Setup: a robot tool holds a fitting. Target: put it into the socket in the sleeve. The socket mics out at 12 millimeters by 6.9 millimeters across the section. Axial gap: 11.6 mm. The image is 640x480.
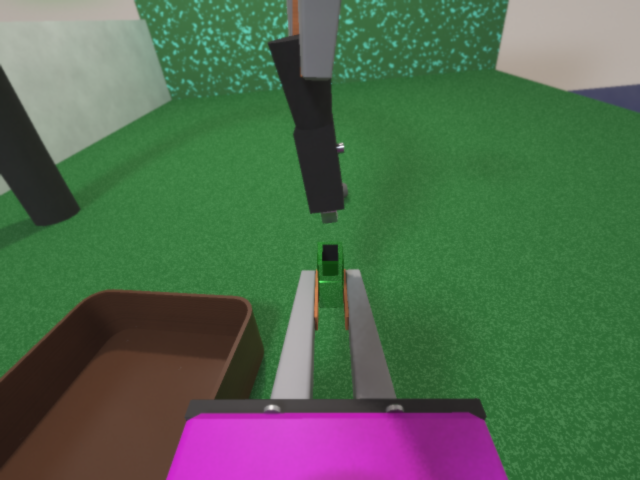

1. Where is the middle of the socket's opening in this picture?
(330, 252)
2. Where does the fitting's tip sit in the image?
(330, 216)
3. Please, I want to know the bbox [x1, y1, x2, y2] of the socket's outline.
[322, 244, 338, 261]
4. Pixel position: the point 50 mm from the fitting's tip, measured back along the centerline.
(309, 96)
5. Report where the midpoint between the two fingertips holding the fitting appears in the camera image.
(308, 73)
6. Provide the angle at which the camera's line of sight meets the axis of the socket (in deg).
54 degrees
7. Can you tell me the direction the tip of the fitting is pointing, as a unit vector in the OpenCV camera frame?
[0.17, 0.80, 0.58]
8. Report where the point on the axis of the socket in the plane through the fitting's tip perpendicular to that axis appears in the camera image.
(329, 229)
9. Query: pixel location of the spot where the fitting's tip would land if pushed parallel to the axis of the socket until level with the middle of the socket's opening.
(330, 238)
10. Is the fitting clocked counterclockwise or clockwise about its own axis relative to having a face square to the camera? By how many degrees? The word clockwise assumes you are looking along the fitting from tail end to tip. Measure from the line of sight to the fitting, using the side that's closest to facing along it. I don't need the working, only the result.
clockwise, 5 degrees
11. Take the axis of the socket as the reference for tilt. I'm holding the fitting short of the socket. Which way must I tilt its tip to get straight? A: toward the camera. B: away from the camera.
A
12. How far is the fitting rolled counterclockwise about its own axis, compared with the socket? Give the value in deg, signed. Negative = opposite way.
-1
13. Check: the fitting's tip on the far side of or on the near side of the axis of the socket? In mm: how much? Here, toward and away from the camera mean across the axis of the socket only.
far side, 11.1 mm
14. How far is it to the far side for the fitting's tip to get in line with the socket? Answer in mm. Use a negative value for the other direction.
-11.1
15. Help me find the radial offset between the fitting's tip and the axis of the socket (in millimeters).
11.1 mm
